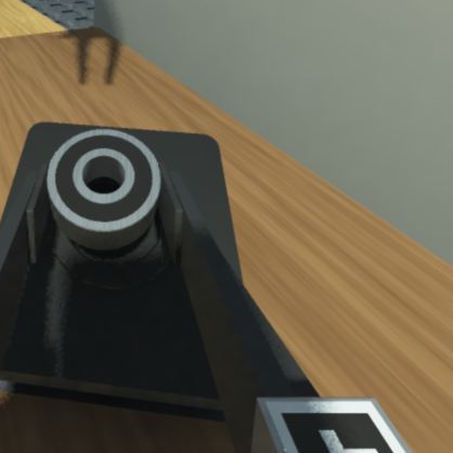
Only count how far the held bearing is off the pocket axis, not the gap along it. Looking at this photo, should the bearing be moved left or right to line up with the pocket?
It should be moved right.
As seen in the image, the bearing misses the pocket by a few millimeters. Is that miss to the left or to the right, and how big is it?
To the left, 4 mm
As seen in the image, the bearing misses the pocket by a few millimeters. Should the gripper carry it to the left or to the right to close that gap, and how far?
To the right, 4 mm
